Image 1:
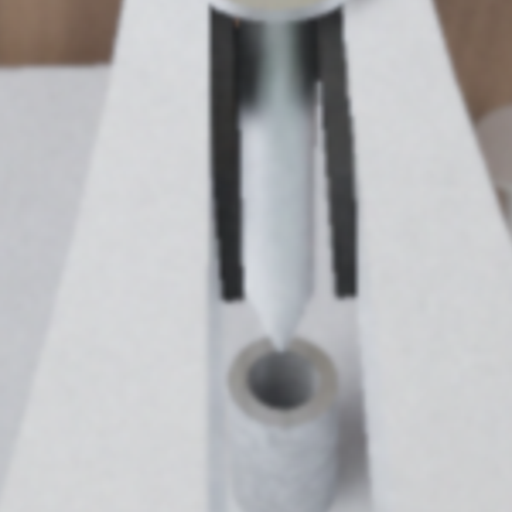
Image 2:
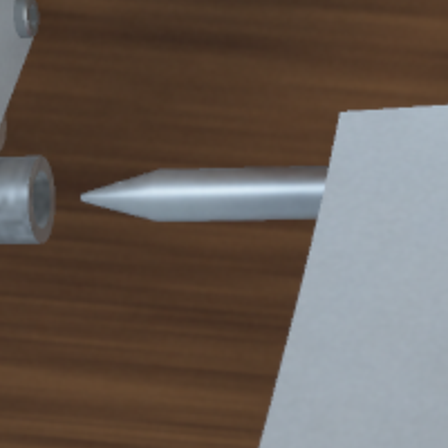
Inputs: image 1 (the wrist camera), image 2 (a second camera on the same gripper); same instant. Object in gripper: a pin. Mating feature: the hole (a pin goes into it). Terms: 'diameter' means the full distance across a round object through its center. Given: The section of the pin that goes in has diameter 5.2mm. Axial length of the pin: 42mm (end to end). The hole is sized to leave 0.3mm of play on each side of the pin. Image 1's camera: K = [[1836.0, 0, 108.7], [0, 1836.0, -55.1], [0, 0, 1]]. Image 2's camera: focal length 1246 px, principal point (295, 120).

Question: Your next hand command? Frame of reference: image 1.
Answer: It's lined up and straight, so push it straight in.
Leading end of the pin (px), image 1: (281, 347)
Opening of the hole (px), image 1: (282, 380)
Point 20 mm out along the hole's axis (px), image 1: (281, 215)
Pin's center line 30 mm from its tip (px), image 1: (277, 75)
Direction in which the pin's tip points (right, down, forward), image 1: [0.07, 0.75, 0.66]
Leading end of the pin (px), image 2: (82, 197)
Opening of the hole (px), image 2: (41, 199)
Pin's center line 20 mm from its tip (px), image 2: (280, 193)
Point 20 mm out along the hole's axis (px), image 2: (238, 195)
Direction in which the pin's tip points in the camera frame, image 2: [-0.99, 0.03, 0.11]
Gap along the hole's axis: 4.1 mm
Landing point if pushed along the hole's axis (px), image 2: (41, 198)
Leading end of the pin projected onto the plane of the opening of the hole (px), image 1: (281, 378)

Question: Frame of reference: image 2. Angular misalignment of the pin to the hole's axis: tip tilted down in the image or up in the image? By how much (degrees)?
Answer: 0°
